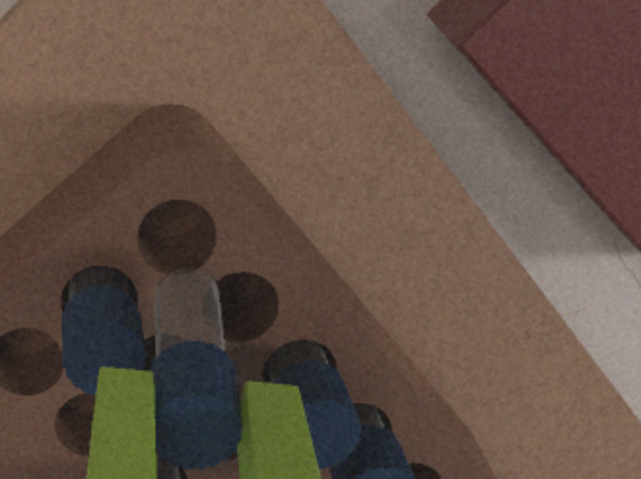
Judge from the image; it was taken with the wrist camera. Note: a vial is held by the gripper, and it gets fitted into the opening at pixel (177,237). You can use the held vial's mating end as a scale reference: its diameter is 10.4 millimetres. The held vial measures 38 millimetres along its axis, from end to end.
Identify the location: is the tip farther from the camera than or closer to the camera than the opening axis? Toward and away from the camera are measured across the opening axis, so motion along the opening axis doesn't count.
farther
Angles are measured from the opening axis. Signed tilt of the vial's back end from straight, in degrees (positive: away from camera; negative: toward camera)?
+5°
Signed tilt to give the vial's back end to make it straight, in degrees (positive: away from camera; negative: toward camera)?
-5°
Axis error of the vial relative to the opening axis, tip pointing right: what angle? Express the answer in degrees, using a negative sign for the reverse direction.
4
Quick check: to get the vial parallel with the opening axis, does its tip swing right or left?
left
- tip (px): (186,294)
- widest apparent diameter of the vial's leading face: 58 px
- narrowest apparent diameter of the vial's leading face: 51 px
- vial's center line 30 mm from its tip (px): (193,400)
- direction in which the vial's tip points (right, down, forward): [0.02, -0.63, 0.77]
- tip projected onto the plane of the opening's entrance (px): (181,273)
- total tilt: 6 degrees
